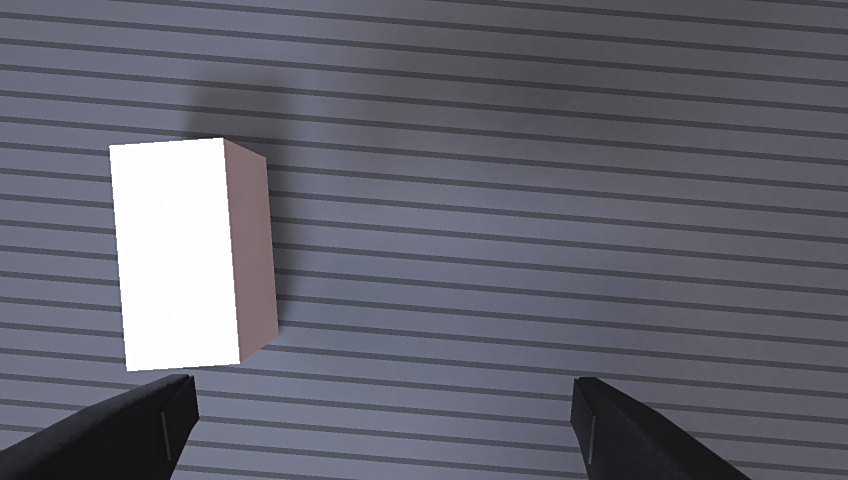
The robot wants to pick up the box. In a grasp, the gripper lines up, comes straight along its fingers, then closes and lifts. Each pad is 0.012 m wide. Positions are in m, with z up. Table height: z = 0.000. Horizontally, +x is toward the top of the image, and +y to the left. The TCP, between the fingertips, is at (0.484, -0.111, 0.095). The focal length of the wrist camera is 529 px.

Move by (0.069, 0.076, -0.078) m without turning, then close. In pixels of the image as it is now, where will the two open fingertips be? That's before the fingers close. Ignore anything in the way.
(88, 159) and (322, 160)

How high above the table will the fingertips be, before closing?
0.017 m

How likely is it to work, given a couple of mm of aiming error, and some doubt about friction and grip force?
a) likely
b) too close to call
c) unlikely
a

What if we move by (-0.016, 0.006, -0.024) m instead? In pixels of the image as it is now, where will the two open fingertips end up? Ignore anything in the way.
(212, 425) and (528, 427)

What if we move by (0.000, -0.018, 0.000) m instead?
(271, 397) and (646, 400)

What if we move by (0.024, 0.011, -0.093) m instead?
(265, 271) and (483, 272)

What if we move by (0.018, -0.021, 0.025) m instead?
(247, 345) and (715, 348)

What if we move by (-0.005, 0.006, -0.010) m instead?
(191, 405) and (540, 407)

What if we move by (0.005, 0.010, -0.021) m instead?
(192, 357) and (515, 360)

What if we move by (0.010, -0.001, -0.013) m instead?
(222, 345) and (564, 348)

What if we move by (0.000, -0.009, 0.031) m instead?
(172, 450) and (667, 454)
